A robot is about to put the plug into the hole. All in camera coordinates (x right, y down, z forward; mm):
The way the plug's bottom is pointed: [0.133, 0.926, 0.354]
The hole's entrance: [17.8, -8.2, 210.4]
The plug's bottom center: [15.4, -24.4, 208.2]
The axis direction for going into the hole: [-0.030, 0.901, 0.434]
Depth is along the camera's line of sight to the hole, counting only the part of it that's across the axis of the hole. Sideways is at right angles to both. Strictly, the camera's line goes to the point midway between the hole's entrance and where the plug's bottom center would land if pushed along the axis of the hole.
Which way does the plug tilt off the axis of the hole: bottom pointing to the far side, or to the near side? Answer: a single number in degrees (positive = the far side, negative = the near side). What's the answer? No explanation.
-4
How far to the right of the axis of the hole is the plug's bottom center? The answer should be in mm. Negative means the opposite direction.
-3
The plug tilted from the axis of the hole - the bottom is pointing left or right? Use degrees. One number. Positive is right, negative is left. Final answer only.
10
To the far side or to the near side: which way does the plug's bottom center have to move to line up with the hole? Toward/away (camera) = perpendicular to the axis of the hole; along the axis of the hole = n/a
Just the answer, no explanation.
near side
